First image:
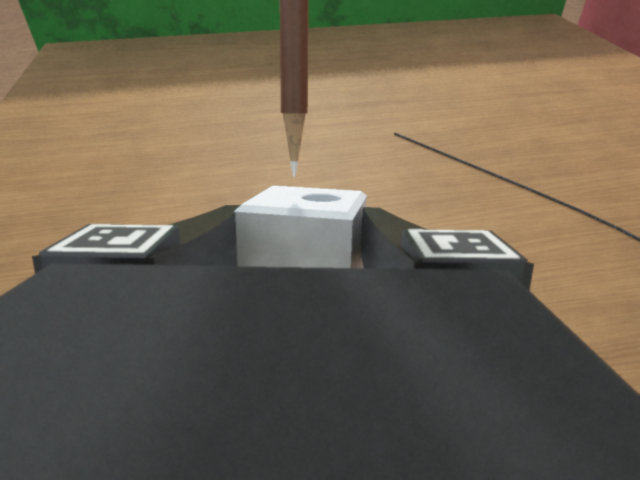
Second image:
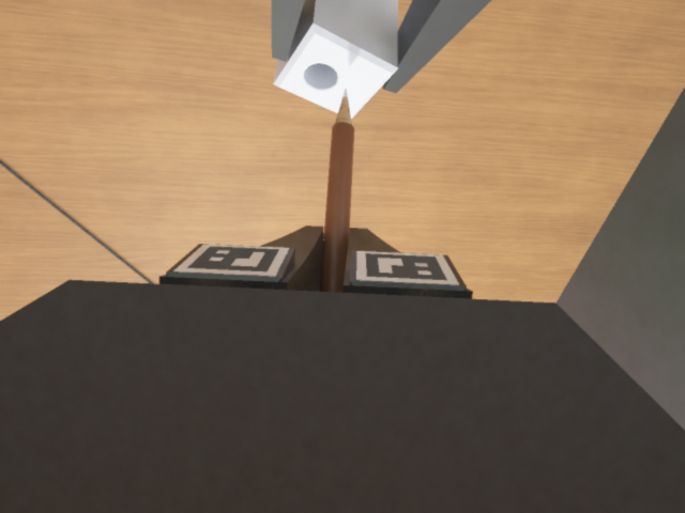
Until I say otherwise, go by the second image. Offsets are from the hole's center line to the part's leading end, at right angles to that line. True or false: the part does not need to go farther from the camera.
False
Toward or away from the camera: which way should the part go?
Away from the camera
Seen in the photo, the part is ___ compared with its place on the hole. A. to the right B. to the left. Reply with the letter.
A
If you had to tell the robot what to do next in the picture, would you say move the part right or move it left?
I'd say move it left.
